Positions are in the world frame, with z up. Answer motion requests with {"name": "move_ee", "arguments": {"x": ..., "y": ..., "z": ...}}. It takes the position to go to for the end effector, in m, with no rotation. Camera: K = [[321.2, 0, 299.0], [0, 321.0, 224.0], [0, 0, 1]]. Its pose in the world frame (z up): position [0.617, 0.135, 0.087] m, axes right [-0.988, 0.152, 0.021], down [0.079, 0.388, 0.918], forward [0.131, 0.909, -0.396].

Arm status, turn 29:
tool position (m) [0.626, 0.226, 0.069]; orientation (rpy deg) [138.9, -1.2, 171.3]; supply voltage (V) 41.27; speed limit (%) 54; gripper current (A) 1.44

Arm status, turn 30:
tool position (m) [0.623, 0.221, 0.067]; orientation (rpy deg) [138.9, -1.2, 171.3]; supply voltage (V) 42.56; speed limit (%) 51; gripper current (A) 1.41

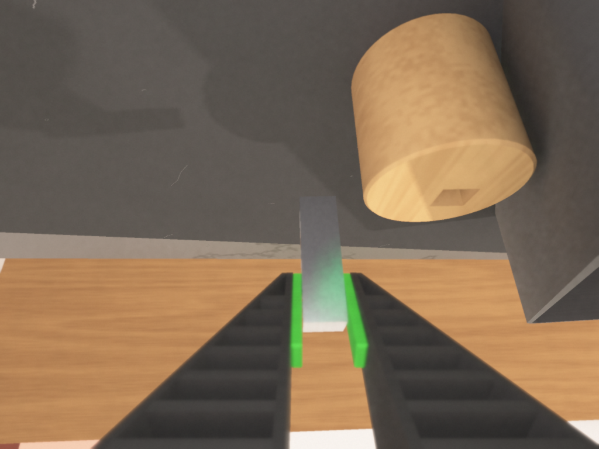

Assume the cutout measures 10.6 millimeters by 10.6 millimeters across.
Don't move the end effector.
{"name": "move_ee", "arguments": {"x": 0.623, "y": 0.221, "z": 0.067}}
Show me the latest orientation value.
[138.9, -1.2, 171.3]
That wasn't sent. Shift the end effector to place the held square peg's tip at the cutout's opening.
{"name": "move_ee", "arguments": {"x": 0.583, "y": 0.225, "z": 0.066}}
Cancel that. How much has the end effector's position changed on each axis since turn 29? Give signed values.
[-0.003, -0.005, -0.002]
